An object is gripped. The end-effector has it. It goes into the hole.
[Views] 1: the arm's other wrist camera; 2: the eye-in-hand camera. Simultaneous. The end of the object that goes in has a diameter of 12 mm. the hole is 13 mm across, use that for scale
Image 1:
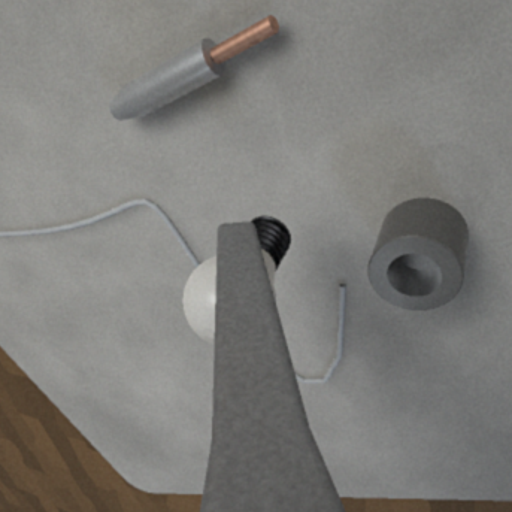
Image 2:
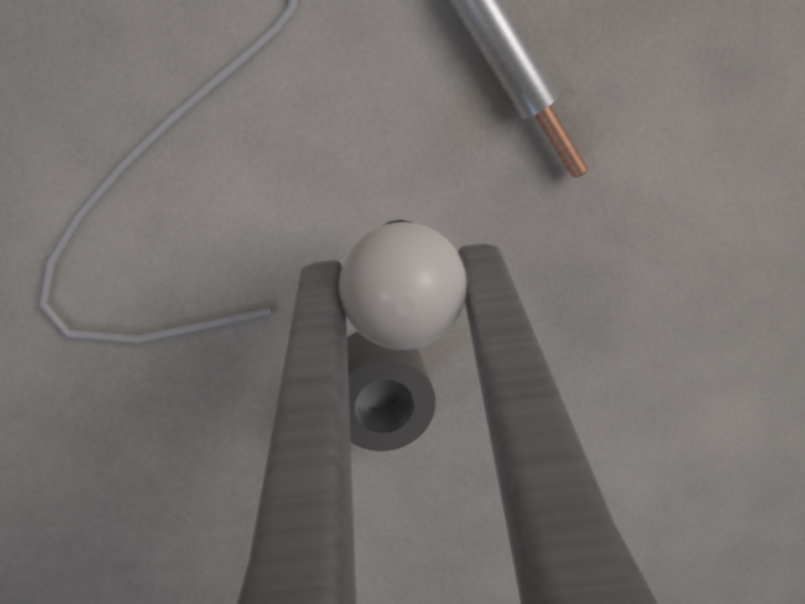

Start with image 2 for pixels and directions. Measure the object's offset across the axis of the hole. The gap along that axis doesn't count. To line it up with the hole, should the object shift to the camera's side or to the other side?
the other side

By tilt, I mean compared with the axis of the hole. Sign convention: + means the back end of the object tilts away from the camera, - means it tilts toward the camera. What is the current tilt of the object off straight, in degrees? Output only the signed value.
-2.7

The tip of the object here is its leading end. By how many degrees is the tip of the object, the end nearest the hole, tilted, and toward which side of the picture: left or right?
4.7° to the right

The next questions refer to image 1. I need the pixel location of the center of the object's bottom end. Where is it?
(270, 234)

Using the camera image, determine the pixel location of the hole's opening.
(413, 275)

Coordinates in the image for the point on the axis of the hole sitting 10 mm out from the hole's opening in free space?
(407, 300)

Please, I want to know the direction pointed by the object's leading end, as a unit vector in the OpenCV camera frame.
[0.39, -0.67, 0.63]

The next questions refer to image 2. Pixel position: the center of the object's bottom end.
(398, 249)

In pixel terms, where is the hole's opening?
(384, 406)

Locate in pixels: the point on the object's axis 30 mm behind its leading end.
(403, 295)

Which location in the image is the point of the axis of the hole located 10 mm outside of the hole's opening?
(389, 429)

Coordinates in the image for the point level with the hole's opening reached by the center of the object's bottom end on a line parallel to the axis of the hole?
(396, 243)

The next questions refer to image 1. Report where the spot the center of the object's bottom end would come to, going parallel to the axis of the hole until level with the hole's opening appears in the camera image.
(275, 225)
